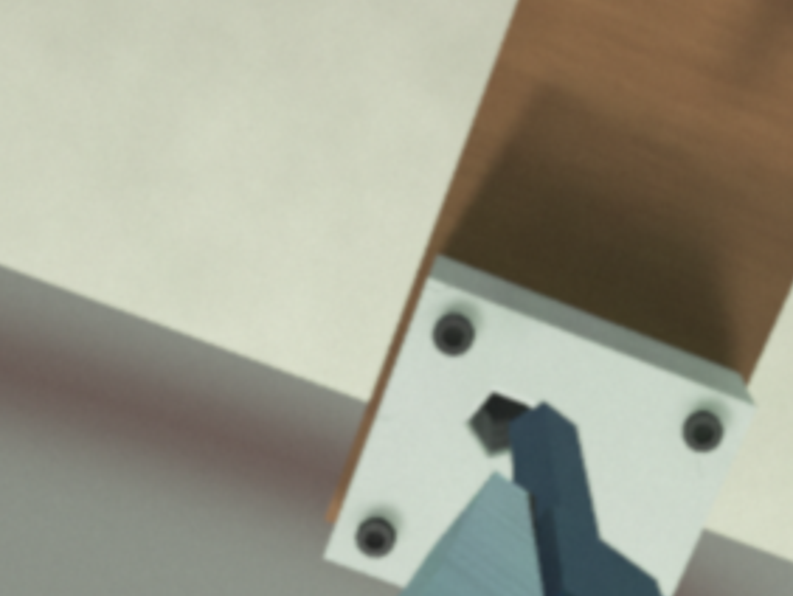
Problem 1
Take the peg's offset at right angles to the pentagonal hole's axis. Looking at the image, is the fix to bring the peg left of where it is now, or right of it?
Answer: The fix is to bring it left.
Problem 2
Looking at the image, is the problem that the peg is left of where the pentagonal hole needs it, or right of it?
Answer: It's right of it.
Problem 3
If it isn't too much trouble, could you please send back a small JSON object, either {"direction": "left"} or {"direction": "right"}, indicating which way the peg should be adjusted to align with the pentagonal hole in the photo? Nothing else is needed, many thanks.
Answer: {"direction": "left"}
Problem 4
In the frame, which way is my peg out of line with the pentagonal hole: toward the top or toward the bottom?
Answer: top
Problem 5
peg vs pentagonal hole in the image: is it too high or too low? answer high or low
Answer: high
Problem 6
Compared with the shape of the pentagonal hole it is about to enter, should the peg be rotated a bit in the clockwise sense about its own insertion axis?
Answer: No
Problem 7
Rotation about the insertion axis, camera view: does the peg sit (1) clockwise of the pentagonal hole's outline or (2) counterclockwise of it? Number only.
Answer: 1
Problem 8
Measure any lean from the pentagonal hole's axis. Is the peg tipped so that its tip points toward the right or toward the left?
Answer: Its tip points toward the left.
